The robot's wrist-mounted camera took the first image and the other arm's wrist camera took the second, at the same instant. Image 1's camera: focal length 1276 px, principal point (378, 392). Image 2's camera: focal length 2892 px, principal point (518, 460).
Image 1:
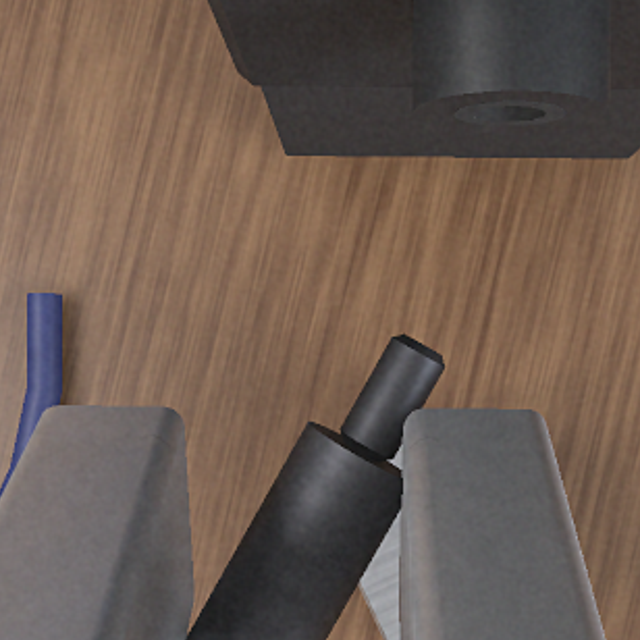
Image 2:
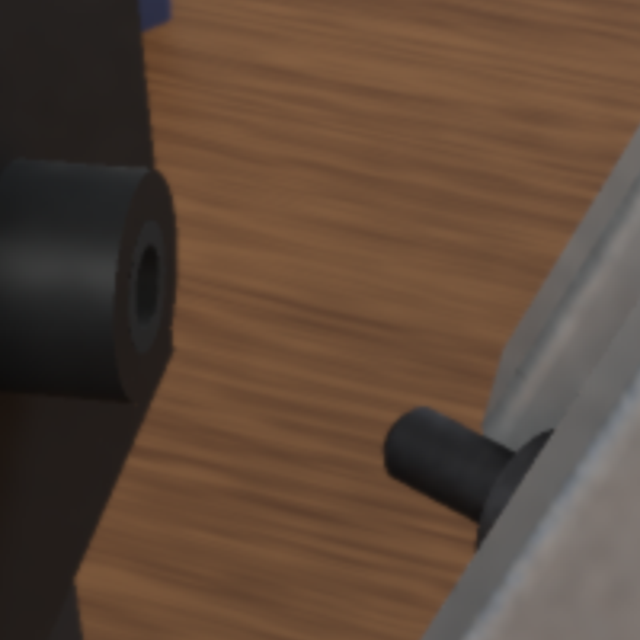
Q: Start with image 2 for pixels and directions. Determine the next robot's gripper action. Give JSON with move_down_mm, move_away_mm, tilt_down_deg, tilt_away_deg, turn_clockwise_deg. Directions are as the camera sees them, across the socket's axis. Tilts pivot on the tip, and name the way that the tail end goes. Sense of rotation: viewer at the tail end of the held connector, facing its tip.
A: {"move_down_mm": -8.8, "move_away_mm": 2.1, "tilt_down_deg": -19, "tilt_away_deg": 22, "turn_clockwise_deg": 0}
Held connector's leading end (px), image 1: (423, 344)
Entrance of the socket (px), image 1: (509, 113)
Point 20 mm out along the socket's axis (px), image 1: (508, 351)
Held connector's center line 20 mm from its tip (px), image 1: (312, 539)
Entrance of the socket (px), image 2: (147, 287)
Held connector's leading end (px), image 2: (401, 437)
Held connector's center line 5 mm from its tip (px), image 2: (457, 467)
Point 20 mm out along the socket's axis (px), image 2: (427, 310)
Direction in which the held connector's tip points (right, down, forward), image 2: [-0.79, -0.41, 0.46]
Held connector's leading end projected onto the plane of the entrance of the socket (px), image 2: (128, 412)
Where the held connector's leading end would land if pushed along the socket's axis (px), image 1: (424, 127)
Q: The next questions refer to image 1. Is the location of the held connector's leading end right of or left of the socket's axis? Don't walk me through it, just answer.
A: Left
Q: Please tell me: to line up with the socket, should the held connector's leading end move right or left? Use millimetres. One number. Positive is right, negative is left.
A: 7
